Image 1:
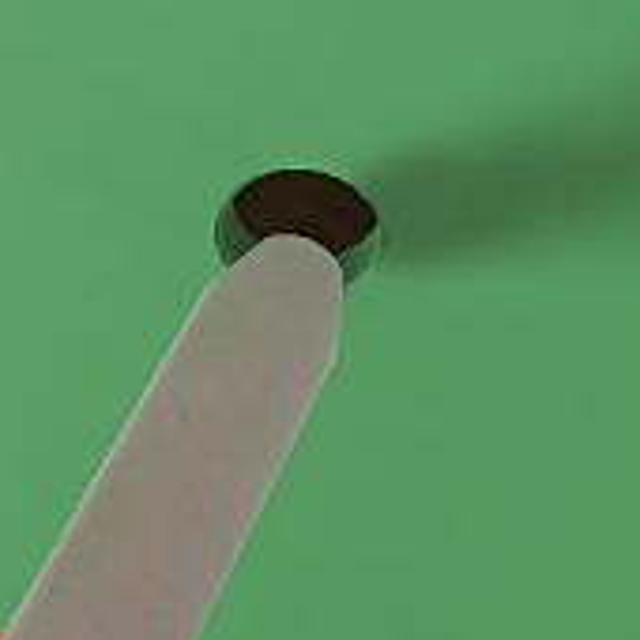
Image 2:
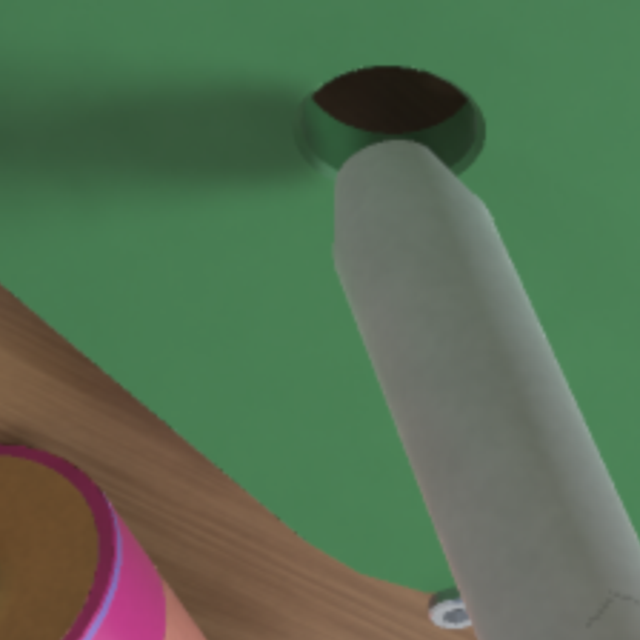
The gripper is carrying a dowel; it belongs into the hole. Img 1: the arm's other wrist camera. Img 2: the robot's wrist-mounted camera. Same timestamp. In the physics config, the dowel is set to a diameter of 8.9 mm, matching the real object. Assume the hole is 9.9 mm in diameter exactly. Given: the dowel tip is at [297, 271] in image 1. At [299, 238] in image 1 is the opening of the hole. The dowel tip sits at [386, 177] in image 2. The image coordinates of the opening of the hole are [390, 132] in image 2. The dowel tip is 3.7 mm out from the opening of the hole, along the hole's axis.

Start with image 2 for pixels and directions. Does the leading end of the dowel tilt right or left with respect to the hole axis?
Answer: left
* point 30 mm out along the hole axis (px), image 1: [241, 580]
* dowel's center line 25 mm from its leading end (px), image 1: [135, 572]
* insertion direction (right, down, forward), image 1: [0.24, -0.62, 0.75]
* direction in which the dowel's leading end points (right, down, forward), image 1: [0.46, -0.66, 0.59]
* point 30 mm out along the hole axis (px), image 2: [396, 572]
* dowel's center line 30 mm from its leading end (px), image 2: [562, 596]
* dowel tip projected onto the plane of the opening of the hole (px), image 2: [386, 132]
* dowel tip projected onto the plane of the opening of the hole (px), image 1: [303, 237]
